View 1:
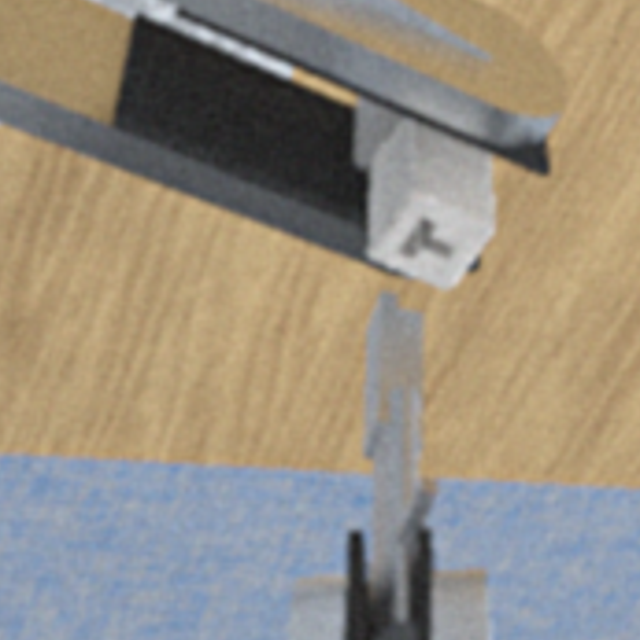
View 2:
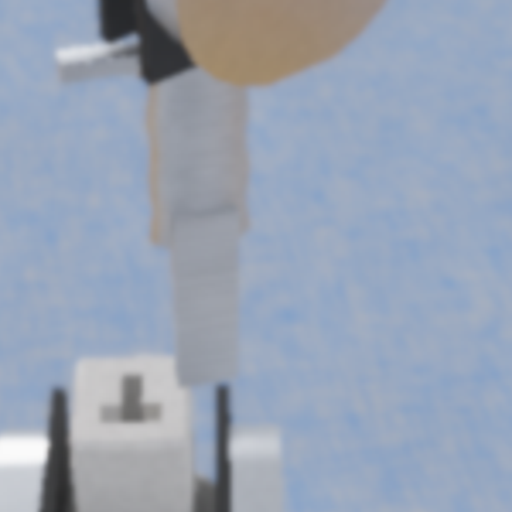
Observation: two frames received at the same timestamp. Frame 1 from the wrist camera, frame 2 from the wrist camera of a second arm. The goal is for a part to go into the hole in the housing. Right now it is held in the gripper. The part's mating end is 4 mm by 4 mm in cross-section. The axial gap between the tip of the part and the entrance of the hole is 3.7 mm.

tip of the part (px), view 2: (202, 362)
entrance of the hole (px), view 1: (431, 244)

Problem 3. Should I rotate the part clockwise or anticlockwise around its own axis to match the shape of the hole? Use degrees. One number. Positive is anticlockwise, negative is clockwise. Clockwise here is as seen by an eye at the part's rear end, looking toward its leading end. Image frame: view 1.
-12.1
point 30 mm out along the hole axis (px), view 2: (107, 43)

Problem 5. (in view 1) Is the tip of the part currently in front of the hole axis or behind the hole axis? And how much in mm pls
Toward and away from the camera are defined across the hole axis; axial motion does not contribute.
behind, 4.1 mm

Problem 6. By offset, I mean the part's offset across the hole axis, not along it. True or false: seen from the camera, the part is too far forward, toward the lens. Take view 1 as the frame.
False
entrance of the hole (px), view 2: (131, 397)
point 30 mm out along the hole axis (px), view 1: (434, 522)
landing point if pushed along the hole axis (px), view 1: (398, 283)
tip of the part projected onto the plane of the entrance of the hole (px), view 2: (204, 400)
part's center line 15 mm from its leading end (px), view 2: (199, 190)
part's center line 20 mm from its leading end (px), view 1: (395, 499)
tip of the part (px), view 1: (398, 312)

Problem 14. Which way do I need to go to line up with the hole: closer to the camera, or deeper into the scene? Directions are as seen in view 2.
Deeper into the scene.

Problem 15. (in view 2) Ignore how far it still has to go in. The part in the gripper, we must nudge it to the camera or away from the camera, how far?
Away from the camera, 0.7 mm.
